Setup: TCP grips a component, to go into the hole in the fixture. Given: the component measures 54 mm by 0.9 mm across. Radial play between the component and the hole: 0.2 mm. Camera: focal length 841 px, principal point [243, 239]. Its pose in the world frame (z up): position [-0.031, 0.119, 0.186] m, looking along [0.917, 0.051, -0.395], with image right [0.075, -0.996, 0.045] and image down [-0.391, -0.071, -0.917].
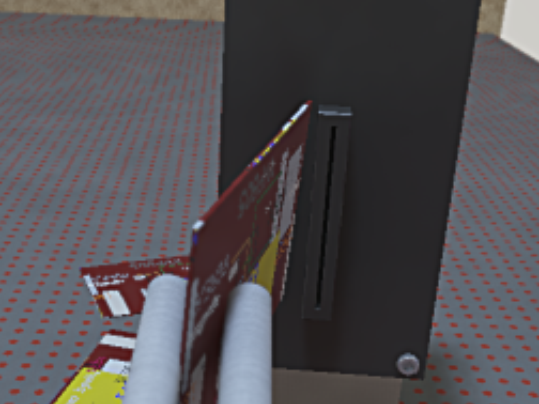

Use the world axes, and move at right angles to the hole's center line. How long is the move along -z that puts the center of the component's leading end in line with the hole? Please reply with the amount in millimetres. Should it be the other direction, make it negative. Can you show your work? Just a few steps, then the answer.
Move right ≈ 8.1 mm, along [0.00, -1.00, 0.07]
Move to the far side ≈ 10.9 mm, along [0.00, -0.07, -1.00]
z: 8.1 × 0.07 + 10.9 × -1.0 = -10.3 mm
Answer: +10.3
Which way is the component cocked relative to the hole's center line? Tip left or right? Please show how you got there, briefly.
Tip at [295, 203]
50 mm back along its center line: [240, 285]
If it were straight, that would be at [290, 290]
The difference has a component of 49.8 px left
At about 4.95 px/mm, that's 49.8 / 4.95 = 10.1 mm
Its back end leans asin(10.1 / 50) = 12° that way, so its tip points right
Answer: right
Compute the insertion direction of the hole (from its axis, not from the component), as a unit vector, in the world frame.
[1.00, 0.00, 0.00]
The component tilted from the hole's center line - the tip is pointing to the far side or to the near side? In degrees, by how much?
1 degree to the far side
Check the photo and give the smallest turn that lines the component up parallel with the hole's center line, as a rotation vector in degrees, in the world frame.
[0, 0, 12]
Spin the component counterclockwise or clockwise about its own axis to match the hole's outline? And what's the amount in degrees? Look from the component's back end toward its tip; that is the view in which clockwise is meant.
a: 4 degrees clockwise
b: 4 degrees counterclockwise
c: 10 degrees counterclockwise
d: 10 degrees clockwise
b
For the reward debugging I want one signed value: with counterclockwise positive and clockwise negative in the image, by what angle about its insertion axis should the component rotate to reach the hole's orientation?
4°
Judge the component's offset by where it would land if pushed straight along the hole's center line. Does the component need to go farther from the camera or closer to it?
Farther from the camera, by 10.9 mm.
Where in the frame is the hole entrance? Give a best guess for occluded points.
[325, 222]
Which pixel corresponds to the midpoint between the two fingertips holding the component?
[207, 314]
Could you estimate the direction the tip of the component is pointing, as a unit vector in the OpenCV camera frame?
[0.27, -0.37, 0.89]
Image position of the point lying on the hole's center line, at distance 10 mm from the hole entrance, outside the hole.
[326, 236]
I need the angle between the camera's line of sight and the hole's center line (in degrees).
22
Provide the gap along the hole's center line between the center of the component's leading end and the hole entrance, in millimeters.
14.1
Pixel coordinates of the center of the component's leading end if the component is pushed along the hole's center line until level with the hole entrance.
[296, 184]
